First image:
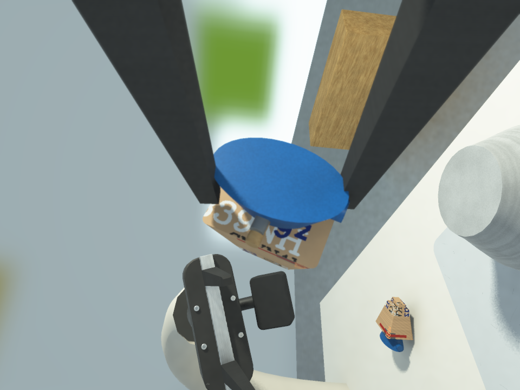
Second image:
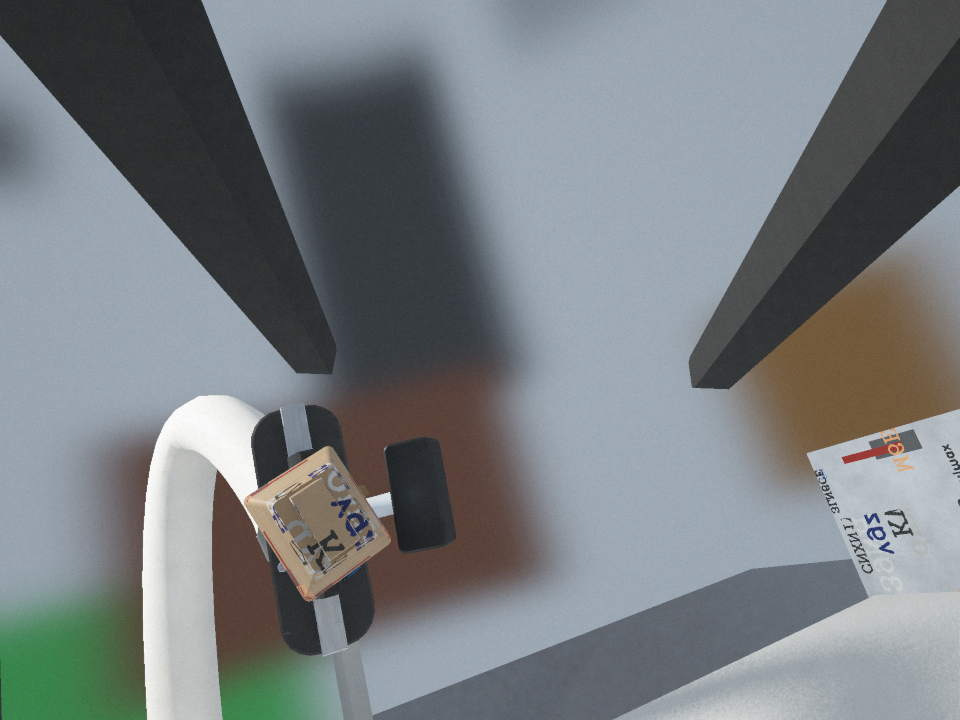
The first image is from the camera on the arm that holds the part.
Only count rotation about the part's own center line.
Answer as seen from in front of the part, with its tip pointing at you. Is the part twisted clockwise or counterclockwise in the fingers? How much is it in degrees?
Counterclockwise, 22°
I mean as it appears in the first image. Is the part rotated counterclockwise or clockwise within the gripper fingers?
Clockwise
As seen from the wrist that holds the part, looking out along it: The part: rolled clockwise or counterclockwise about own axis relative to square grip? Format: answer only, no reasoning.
Clockwise
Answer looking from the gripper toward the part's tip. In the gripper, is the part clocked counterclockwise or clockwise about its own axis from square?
Clockwise
